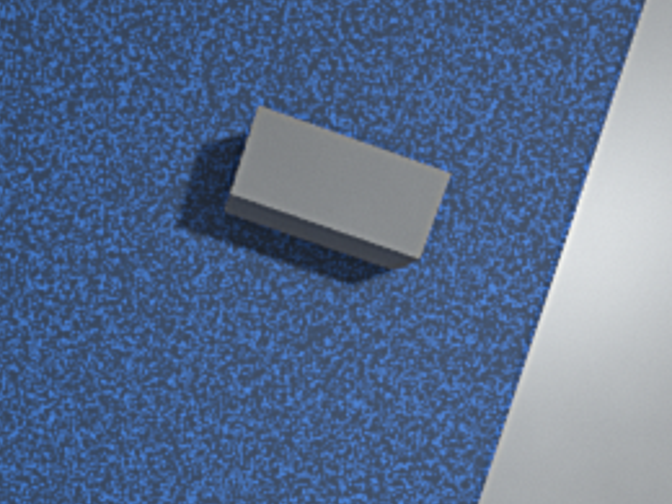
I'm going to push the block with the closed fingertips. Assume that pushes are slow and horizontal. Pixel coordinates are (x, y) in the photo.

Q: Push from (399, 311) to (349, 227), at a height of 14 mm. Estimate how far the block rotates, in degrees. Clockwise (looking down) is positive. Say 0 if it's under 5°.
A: -18
